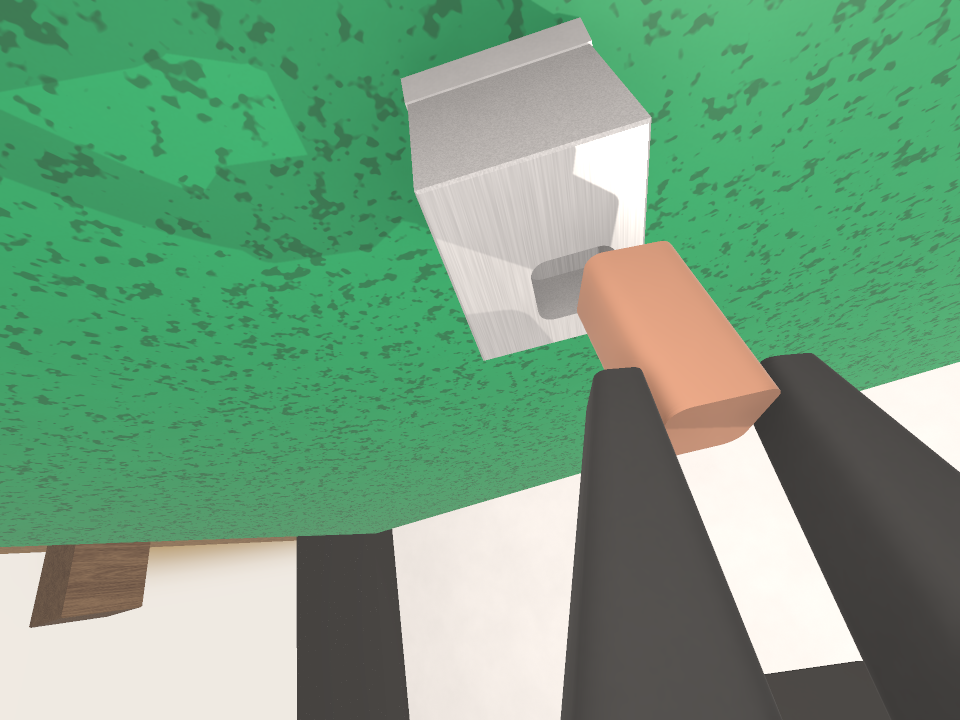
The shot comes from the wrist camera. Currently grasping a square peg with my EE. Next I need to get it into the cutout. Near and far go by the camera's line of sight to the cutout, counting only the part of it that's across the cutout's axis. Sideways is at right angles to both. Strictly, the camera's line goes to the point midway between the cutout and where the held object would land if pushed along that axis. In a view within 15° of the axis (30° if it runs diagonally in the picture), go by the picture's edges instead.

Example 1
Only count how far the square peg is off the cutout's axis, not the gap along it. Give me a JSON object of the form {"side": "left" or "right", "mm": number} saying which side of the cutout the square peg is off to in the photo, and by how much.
{"side": "right", "mm": 7.7}
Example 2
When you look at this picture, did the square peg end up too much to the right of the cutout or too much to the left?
right
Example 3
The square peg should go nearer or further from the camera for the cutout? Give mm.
Further, 6.0 mm.
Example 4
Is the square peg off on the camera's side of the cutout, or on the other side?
the camera's side
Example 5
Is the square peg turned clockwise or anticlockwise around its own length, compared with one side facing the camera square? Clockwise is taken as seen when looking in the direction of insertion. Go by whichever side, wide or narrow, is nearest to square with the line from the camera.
Clockwise
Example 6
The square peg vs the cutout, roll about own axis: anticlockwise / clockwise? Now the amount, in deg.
Clockwise, 11 deg
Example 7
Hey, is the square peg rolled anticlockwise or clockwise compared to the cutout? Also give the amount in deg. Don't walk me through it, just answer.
Clockwise, 11 deg
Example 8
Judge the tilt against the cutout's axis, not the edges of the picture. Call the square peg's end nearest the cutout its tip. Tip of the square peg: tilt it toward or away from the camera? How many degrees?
Away, 3°
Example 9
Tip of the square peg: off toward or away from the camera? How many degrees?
Toward, 3°
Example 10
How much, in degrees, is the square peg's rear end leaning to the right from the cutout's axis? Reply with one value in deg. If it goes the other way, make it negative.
4
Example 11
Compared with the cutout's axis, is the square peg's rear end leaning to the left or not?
No
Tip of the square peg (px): [622, 281]
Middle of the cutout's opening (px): [575, 285]
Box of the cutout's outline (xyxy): [528, 241, 616, 323]
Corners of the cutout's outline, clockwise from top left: [528, 266], [616, 241], [616, 302], [540, 323]
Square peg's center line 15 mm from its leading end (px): [662, 349]
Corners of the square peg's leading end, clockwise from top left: [586, 255], [675, 238], [652, 303], [575, 319]
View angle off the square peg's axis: 52 deg
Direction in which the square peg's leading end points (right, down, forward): [-0.22, -0.78, 0.59]
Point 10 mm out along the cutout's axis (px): [589, 322]
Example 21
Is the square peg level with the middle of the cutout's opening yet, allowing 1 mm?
No
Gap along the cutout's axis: 9.5 mm
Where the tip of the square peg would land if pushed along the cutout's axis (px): [604, 246]
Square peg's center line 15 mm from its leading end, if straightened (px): [655, 349]
